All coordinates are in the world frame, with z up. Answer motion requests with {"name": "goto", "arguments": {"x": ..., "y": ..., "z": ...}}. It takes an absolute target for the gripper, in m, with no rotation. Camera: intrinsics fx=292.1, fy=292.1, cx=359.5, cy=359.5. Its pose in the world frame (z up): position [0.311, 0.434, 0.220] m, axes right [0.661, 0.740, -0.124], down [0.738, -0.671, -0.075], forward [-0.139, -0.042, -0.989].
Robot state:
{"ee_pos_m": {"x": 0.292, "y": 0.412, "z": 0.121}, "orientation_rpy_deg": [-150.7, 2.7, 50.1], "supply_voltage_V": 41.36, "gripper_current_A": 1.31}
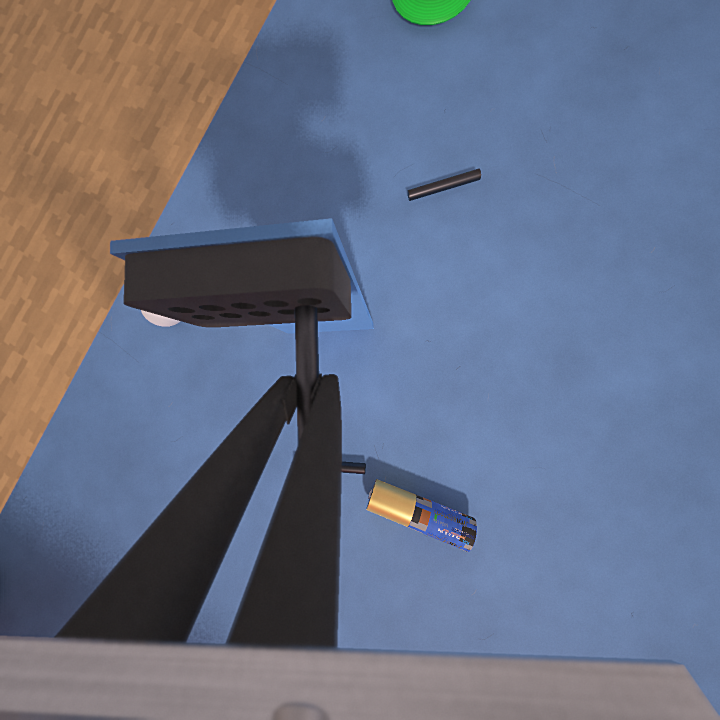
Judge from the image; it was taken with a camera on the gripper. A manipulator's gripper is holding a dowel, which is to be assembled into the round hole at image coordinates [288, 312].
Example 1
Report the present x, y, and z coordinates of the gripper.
{"x": 0.292, "y": 0.412, "z": 0.121}
